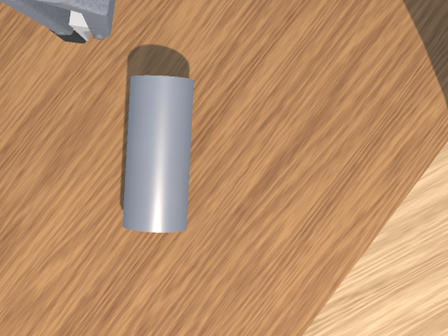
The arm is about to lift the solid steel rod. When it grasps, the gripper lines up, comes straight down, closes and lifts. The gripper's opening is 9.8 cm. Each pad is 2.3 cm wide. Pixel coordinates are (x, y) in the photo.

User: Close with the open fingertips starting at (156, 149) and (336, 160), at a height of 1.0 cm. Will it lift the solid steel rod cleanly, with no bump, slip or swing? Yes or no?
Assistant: No
